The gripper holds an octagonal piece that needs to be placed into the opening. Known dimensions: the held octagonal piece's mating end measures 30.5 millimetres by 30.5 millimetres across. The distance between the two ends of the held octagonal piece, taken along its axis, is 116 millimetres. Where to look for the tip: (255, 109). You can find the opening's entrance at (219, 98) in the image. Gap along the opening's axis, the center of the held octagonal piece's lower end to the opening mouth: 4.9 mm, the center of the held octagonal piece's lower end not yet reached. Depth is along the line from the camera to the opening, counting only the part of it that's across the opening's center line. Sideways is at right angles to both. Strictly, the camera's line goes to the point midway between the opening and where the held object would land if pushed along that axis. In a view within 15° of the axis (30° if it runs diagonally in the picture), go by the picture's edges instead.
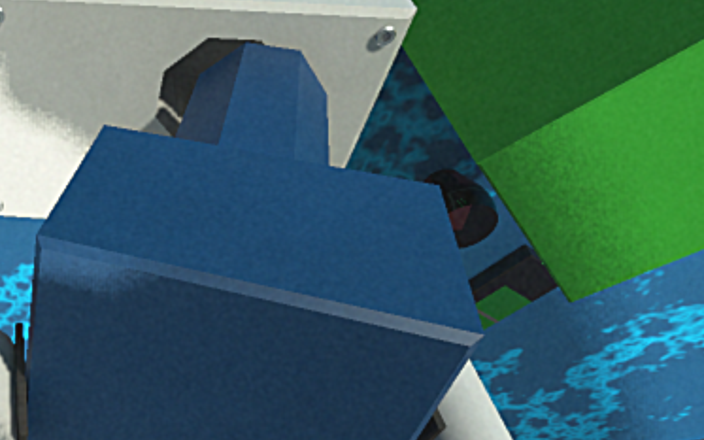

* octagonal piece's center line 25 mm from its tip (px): (247, 148)
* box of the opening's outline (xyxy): [156, 38, 285, 150]
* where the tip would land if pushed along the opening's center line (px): (252, 99)

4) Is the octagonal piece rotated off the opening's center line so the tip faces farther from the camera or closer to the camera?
farther

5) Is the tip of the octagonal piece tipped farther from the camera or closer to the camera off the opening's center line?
farther

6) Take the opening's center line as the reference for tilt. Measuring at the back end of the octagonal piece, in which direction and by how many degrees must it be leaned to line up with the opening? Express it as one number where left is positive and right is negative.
-9°

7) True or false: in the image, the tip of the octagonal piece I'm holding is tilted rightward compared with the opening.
True

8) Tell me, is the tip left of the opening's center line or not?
no
